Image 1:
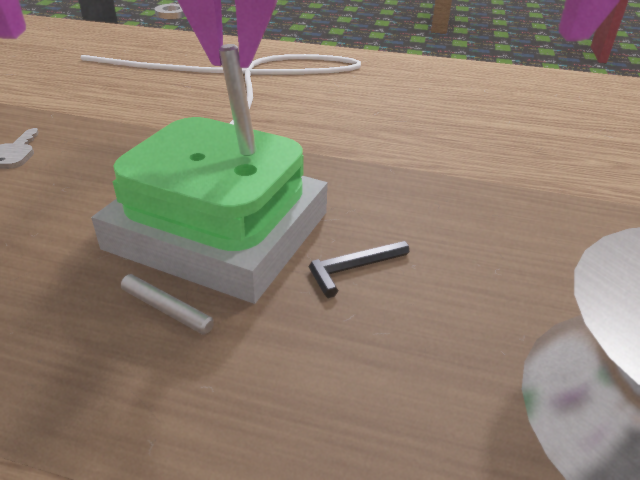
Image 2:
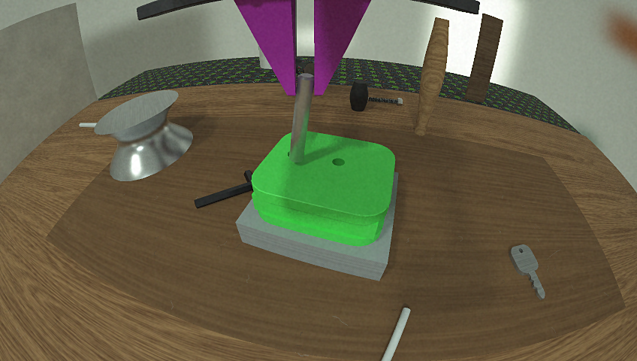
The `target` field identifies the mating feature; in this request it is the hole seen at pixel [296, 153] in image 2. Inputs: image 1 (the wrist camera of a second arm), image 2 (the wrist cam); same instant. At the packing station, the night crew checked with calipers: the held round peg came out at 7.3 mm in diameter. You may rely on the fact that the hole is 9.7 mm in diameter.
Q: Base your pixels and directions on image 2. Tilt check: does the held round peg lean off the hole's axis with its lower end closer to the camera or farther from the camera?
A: farther
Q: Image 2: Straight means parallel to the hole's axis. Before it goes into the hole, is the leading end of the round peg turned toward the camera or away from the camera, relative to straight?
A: away
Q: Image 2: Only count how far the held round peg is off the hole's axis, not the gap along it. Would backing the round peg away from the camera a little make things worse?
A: No
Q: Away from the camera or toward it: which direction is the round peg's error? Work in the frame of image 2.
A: Toward the camera.
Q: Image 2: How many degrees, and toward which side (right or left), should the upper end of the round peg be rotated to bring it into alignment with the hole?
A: 7° to the left
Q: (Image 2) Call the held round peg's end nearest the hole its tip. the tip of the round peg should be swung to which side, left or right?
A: right
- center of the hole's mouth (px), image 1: (245,170)
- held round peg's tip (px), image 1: (248,153)
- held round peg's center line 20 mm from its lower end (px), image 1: (240,109)
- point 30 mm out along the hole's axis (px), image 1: (241,102)
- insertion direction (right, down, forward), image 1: [-0.03, 0.79, 0.62]
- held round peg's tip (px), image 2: (296,159)
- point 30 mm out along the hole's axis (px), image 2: (294,103)
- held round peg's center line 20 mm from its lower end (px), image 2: (300,126)
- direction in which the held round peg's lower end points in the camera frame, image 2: [-0.15, 0.72, 0.68]
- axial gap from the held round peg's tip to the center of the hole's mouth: 2.6 mm
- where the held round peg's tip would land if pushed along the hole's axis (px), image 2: (296,163)
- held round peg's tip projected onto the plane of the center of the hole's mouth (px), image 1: (249,158)
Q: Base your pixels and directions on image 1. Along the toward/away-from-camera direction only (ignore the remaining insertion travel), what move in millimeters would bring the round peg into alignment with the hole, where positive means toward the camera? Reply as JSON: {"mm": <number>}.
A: {"mm": 9.2}
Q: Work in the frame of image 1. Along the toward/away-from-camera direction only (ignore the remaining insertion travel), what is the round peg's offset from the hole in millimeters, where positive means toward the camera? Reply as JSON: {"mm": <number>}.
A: {"mm": -9.2}
